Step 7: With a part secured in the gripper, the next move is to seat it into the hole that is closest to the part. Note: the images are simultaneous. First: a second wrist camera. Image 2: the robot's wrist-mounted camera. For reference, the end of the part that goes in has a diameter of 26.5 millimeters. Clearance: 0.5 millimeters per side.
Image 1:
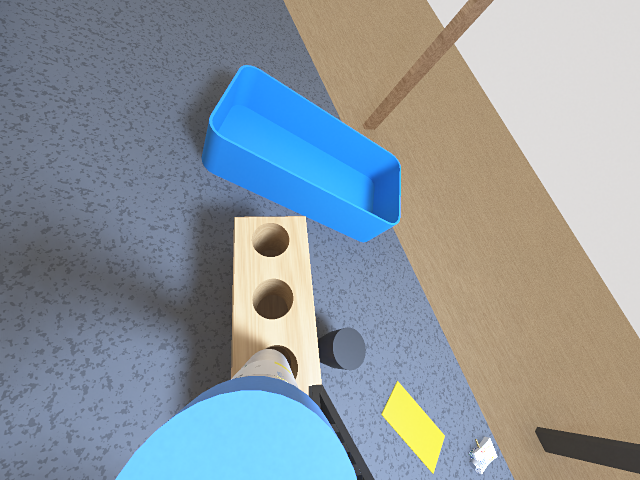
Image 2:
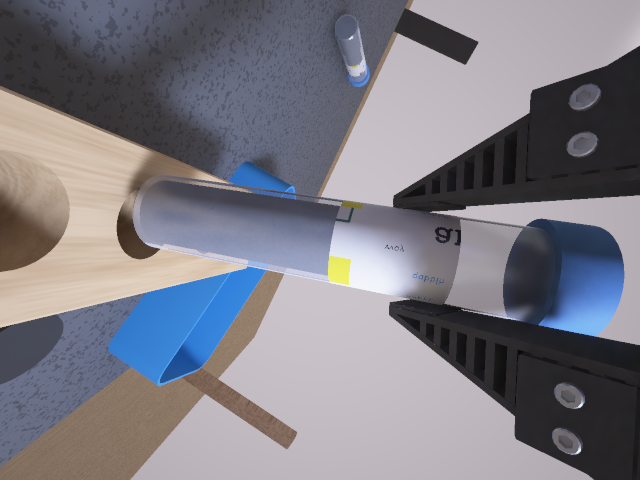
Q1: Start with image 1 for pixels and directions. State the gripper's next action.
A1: Tilt the part's rear end 4 degrees up in the image, pivoting on its leading end. Move the part 0.5 cm right and 0.2 cm up in the image. Then guide it straight in.
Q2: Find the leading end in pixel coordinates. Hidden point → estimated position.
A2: (267, 373)
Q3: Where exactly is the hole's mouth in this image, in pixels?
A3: (275, 368)
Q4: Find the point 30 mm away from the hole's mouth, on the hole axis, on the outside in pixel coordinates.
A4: (277, 372)
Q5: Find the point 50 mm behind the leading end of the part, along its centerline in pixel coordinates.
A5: (263, 391)
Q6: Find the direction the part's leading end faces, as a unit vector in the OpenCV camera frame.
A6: [-0.16, 0.32, 0.93]
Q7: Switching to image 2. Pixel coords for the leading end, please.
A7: (160, 211)
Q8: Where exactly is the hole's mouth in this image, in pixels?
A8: (147, 223)
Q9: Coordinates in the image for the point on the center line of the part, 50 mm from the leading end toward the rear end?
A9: (290, 233)
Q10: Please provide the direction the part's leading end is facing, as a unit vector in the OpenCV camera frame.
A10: [-0.97, -0.17, 0.20]
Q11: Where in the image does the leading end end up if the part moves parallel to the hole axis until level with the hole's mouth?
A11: (147, 208)
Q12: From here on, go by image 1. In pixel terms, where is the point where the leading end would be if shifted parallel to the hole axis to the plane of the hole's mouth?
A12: (267, 372)
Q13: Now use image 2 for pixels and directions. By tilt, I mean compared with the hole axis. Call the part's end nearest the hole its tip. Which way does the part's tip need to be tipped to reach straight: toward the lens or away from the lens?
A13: Toward the lens, by 4°.
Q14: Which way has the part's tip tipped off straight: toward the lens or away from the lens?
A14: Away from the lens, by 4°.
